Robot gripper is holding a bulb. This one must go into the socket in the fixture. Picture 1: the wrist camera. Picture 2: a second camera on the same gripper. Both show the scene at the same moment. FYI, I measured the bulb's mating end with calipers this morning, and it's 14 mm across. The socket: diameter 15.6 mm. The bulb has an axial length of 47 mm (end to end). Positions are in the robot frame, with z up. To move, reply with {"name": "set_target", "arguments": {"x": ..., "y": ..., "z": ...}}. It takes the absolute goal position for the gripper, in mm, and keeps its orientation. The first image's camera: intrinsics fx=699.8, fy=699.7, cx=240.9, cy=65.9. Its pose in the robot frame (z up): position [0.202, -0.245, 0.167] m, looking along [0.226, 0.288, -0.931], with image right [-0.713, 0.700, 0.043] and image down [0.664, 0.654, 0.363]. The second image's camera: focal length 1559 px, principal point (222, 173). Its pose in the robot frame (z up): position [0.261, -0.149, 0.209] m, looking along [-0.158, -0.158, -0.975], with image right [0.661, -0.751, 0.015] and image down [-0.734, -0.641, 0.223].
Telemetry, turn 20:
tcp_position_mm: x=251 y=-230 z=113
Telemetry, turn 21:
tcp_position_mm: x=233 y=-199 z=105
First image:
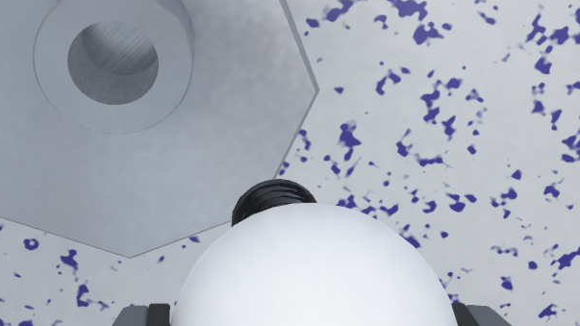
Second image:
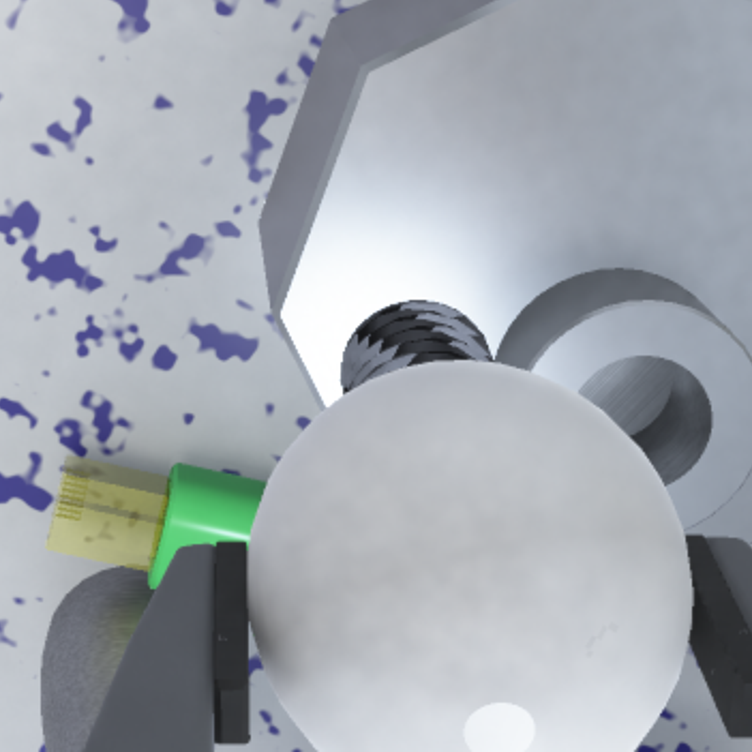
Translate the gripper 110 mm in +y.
{"name": "set_target", "arguments": {"x": 233, "y": -89, "z": 105}}

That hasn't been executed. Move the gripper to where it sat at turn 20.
{"name": "set_target", "arguments": {"x": 251, "y": -230, "z": 113}}
